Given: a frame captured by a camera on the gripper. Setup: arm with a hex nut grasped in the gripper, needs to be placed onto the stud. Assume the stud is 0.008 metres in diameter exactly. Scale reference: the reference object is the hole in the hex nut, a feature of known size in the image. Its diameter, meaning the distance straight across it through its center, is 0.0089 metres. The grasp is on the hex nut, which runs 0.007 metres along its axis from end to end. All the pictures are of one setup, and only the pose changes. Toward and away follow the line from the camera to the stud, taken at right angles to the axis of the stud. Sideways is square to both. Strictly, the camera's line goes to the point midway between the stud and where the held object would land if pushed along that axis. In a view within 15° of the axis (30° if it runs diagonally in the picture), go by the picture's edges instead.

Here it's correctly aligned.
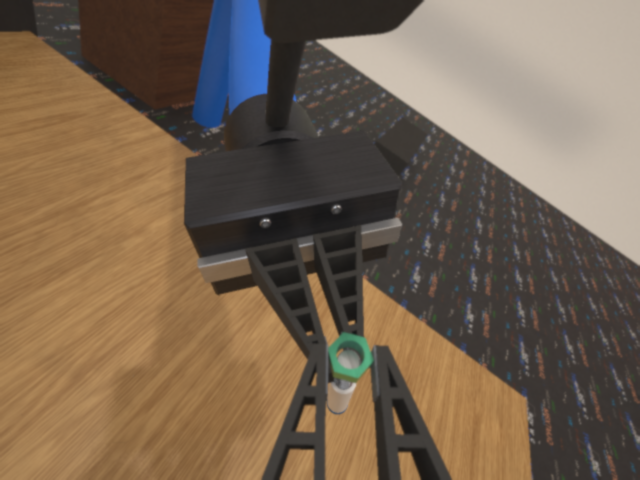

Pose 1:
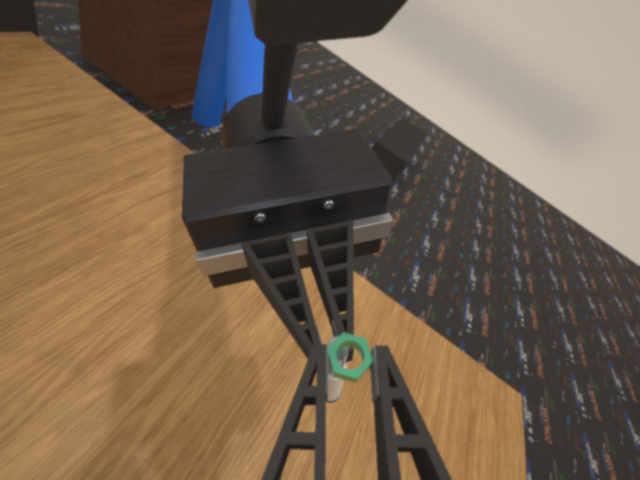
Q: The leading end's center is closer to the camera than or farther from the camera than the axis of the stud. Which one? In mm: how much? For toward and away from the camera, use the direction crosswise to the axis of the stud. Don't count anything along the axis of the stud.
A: 5 mm closer
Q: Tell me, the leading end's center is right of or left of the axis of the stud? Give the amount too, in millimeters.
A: 5 mm right
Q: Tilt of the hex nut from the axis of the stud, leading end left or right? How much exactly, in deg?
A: 1 degree right
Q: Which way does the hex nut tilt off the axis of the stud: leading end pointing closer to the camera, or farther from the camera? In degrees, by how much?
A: 2 degrees farther
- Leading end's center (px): (348, 360)
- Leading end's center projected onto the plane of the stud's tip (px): (348, 363)
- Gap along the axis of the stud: 3 mm

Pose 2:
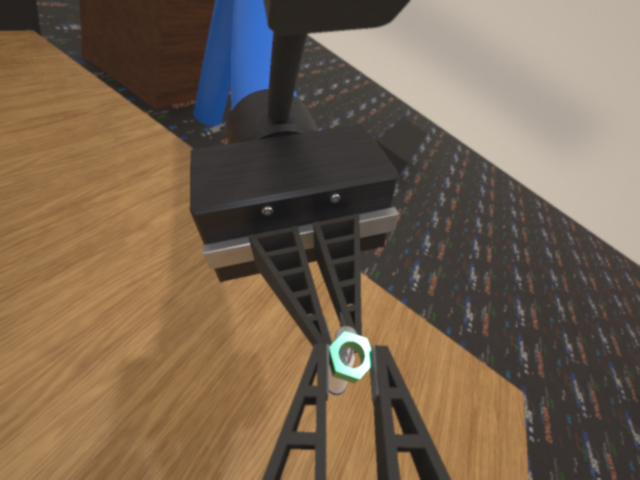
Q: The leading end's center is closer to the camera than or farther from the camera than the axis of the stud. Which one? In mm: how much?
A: 9 mm closer
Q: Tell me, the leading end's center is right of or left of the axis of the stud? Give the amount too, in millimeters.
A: 2 mm right
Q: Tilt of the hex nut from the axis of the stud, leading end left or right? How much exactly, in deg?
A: 7 degrees left
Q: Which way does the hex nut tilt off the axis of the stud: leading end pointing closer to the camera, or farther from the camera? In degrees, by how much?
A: 2 degrees closer
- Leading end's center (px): (347, 360)
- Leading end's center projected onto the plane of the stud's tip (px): (346, 362)
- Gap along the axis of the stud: 2 mm

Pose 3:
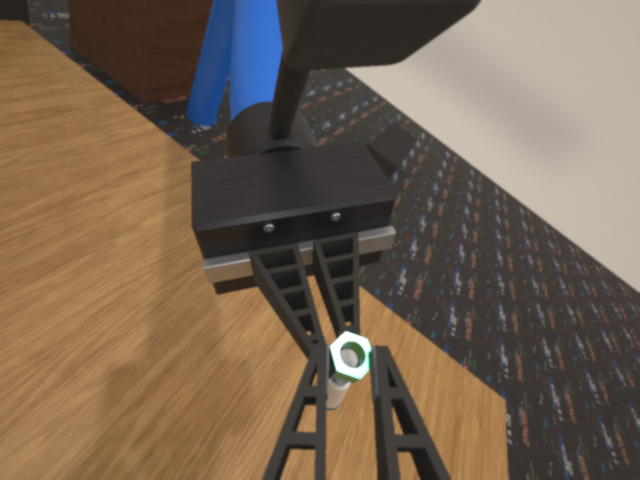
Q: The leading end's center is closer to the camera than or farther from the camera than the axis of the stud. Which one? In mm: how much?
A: 4 mm closer
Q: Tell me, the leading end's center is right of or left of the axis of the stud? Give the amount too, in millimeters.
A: 0 mm
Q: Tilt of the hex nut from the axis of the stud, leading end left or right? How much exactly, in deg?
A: 9 degrees left
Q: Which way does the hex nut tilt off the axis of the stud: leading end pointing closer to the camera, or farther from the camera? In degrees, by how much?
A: 4 degrees closer
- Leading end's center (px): (346, 360)
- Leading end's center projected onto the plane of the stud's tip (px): (343, 369)
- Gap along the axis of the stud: 10 mm

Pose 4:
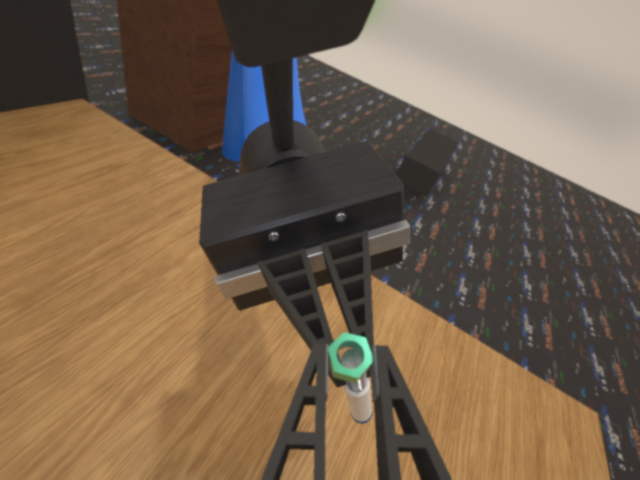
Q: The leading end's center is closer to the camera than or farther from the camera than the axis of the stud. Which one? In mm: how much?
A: 1 mm closer
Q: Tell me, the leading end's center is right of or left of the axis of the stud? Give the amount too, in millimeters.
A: 1 mm left
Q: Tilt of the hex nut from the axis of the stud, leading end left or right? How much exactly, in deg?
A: 8 degrees left
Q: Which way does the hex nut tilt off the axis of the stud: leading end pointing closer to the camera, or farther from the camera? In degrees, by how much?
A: 5 degrees farther
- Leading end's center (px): (348, 360)
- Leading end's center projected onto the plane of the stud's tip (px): (348, 362)
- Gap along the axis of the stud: 1 mm
